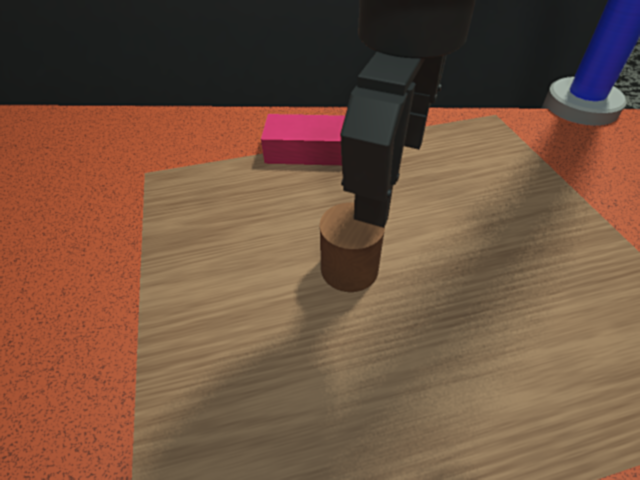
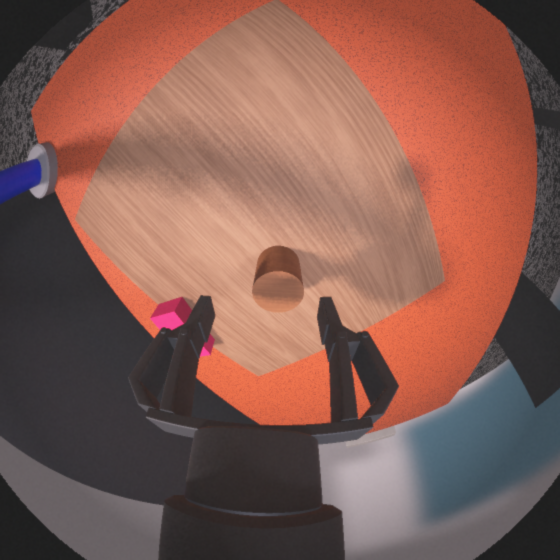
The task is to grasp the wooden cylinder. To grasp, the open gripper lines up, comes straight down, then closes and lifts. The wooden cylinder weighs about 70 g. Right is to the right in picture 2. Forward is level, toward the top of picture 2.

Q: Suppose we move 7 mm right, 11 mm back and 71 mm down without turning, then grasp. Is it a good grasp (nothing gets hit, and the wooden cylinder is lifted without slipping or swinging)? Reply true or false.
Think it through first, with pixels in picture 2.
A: Open fingertips: (238, 269) and (313, 270)
Their height above the table: 32 mm
Way in: clear.
The fingers overlap it by 24 mm from their tips.
Width at the pads: 50 mm
Once gripped, the pads press on it about 5° from head-on.
Weight: about 70 g
Center of mass: (278, 277), 13 mm horizontally from the middle of where it's gripped
The pads can hold that.
Answer: true

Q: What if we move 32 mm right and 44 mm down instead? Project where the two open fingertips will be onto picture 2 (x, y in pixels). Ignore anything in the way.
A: (259, 274) and (344, 275)

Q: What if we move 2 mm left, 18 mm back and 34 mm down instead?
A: (223, 296) and (308, 297)

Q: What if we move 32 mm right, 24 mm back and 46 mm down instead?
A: (260, 294) and (339, 294)

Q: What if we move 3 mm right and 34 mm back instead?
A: (224, 334) and (316, 336)

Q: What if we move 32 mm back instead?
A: (220, 333) and (313, 334)

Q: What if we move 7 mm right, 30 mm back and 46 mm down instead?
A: (236, 298) and (315, 299)

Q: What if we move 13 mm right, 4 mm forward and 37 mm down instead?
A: (237, 274) and (327, 275)

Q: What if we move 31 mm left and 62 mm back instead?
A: (197, 351) and (277, 355)
